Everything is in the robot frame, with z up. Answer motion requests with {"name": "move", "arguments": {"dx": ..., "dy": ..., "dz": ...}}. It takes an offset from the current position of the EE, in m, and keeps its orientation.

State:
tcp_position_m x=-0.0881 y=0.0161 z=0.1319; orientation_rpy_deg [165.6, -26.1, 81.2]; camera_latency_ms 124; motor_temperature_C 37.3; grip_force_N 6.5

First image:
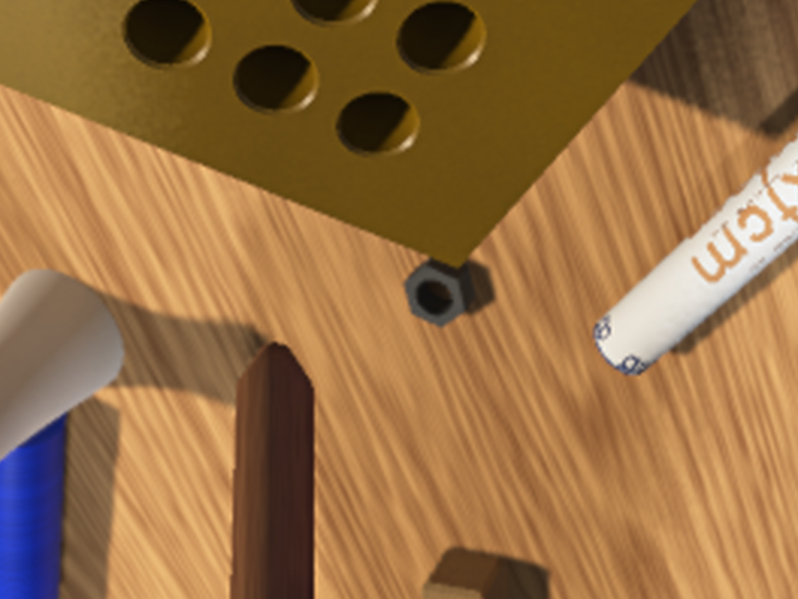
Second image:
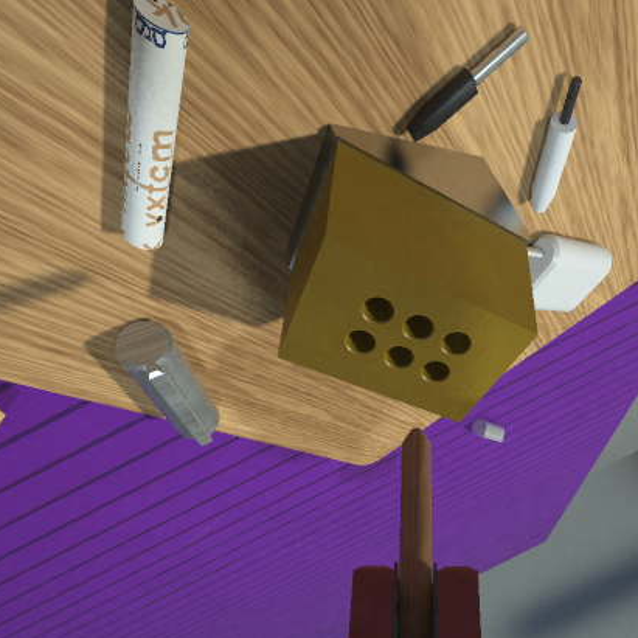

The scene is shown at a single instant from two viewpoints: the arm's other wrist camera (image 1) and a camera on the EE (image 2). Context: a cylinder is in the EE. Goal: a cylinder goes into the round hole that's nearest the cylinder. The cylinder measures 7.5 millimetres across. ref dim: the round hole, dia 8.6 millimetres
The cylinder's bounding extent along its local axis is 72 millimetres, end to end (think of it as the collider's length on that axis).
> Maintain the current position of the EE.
{"name": "move", "arguments": {"dx": 0.0000, "dy": 0.0000, "dz": 0.0000}}
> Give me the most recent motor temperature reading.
37.3 C
